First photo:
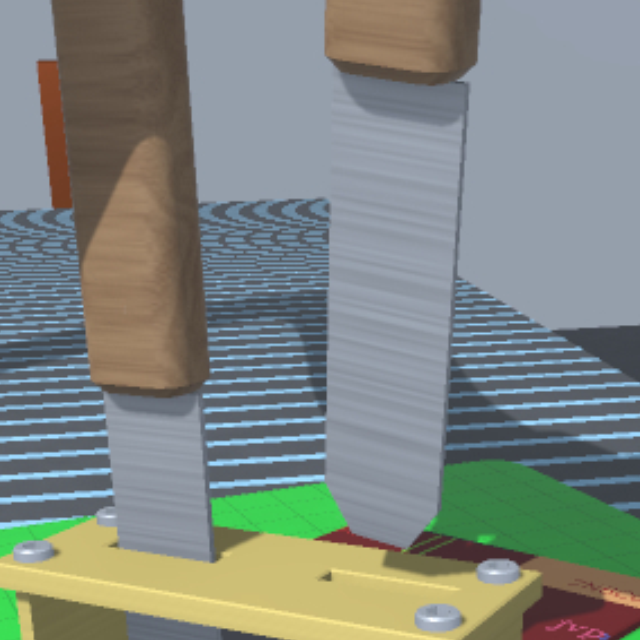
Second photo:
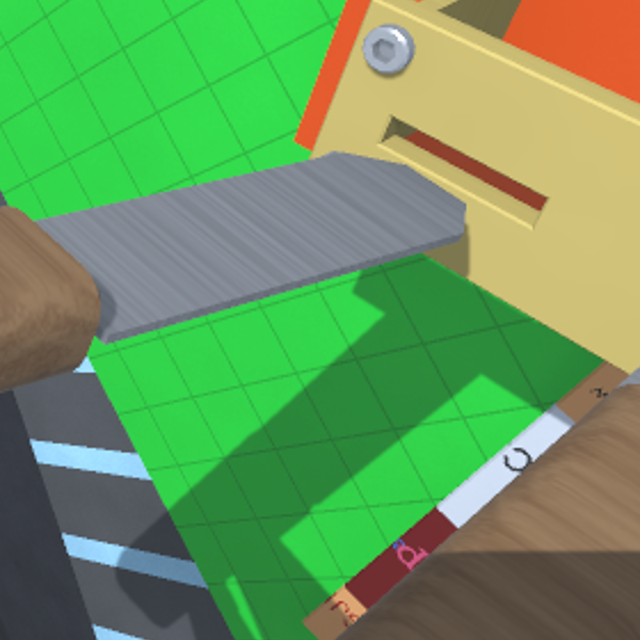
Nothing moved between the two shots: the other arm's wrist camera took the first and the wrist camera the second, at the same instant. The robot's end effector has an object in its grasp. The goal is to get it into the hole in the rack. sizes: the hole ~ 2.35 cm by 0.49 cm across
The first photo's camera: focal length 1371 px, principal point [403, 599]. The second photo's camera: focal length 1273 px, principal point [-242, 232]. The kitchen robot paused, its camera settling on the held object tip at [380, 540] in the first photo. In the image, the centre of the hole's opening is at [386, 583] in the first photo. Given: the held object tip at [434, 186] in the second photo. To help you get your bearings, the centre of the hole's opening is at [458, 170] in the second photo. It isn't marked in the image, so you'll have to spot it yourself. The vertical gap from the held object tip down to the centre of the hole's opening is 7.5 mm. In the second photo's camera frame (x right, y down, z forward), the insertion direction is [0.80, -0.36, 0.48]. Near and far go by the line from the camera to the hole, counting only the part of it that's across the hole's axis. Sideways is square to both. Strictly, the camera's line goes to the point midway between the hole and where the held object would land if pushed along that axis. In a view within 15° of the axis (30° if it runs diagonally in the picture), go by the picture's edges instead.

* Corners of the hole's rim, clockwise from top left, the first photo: [316, 578], [331, 569], [457, 588], [444, 598]
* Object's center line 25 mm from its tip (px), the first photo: [386, 395]
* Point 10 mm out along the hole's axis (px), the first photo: [384, 524]
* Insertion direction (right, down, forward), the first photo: [0.02, 0.94, 0.35]
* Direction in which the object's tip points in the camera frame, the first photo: [-0.05, 0.85, 0.52]
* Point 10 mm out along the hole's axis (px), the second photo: [420, 194]
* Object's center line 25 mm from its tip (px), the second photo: [317, 216]
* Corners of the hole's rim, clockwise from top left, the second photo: [390, 117], [546, 199], [530, 227], [378, 144]
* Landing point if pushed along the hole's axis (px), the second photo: [463, 167]
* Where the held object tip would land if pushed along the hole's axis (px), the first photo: [381, 584]
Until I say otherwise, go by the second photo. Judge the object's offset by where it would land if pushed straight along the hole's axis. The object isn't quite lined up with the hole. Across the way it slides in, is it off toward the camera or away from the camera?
toward
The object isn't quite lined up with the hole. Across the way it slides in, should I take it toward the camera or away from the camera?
away
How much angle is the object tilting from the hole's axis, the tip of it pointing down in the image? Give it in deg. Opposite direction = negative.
11
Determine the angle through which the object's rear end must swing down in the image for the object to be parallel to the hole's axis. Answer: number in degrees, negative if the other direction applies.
11
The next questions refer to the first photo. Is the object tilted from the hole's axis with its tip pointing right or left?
Left
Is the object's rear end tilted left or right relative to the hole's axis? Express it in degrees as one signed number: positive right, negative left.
4
